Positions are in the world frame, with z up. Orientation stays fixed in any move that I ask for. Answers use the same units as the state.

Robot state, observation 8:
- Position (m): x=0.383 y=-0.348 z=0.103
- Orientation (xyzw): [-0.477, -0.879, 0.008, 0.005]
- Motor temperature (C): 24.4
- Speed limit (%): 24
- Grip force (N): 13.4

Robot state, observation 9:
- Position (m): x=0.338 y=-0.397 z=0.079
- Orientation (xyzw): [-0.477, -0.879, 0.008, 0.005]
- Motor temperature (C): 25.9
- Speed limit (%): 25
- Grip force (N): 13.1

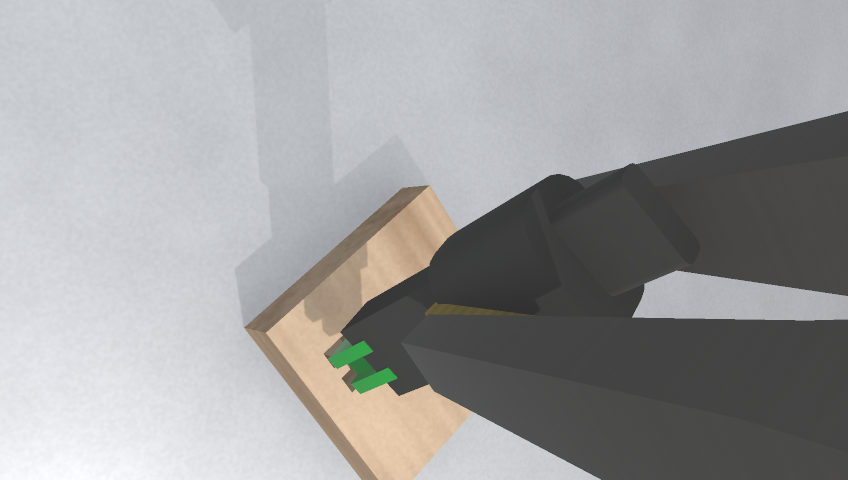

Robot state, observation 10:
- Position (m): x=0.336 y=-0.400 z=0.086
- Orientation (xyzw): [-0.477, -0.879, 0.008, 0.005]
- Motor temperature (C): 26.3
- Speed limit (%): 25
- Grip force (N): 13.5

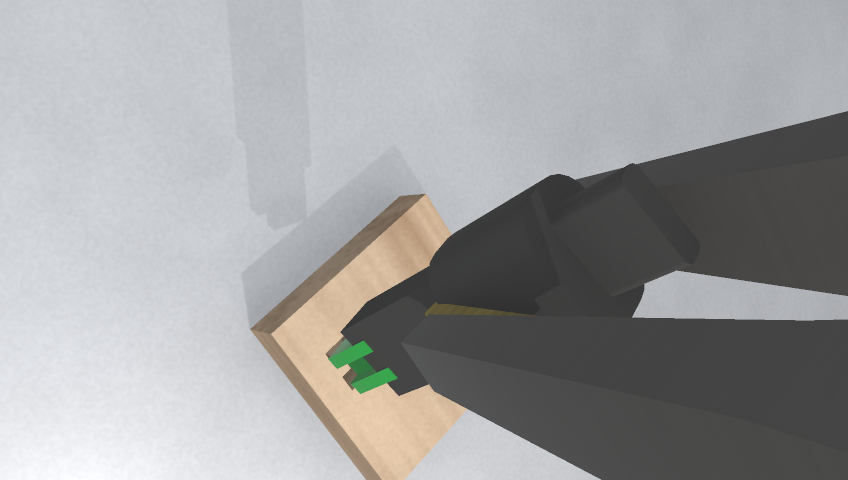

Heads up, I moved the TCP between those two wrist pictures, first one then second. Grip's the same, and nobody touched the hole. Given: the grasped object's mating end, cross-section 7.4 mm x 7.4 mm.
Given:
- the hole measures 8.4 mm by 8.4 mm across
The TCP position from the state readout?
x=0.336 y=-0.400 z=0.086

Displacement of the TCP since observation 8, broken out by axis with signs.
x=-0.047 y=-0.052 z=-0.017

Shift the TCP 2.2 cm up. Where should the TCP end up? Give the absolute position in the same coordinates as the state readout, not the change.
x=0.336 y=-0.400 z=0.108

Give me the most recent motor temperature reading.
26.3 C
